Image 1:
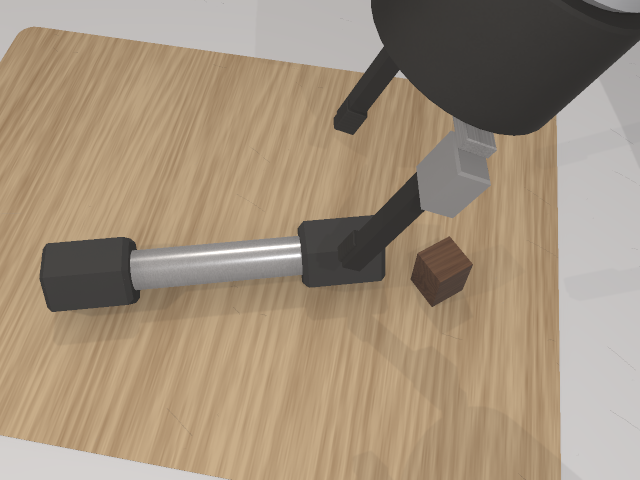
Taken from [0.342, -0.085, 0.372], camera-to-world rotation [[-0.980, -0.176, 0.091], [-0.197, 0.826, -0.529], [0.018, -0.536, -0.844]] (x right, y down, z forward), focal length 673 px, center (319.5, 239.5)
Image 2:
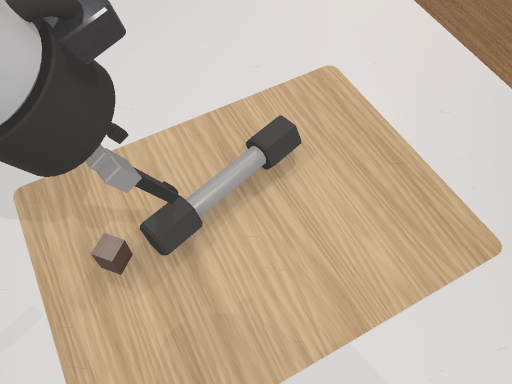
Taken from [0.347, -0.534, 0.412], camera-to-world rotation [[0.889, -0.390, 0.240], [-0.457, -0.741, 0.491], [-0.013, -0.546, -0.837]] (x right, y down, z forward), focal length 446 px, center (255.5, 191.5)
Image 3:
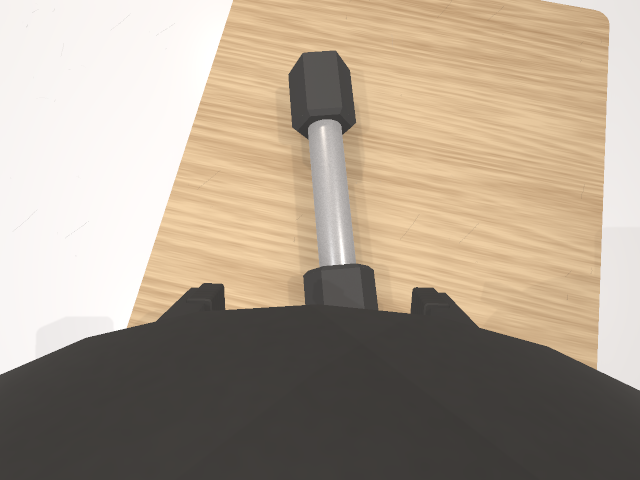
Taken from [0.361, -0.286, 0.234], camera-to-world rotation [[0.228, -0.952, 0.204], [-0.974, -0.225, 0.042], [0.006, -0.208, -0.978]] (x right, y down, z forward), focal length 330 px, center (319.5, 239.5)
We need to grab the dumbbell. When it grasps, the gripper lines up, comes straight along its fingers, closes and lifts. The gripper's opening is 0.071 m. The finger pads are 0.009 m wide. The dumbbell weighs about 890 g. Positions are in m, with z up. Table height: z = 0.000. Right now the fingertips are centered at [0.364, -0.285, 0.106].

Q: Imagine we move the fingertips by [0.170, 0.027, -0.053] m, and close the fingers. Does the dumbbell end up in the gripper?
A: No

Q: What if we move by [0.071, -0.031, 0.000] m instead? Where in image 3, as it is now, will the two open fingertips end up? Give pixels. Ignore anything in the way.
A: [344, 149] and [512, 152]

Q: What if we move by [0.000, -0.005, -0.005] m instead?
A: [240, 301] and [419, 304]
